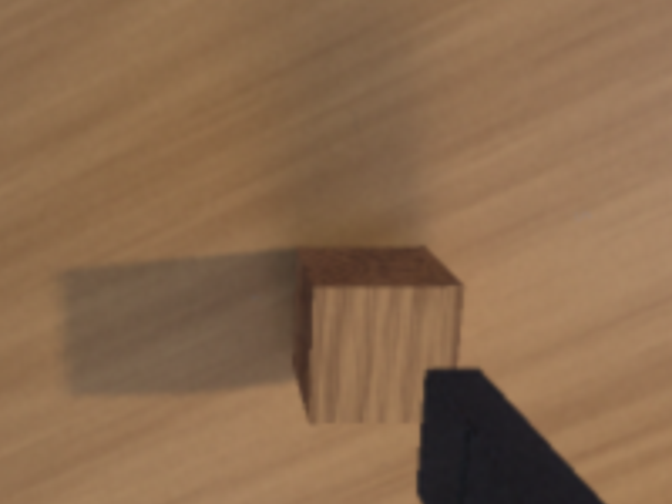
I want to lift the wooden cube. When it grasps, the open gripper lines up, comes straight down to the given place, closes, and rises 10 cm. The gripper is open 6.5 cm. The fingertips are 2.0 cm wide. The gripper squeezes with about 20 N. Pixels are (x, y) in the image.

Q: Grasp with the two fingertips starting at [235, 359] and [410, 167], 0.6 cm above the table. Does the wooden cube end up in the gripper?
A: No
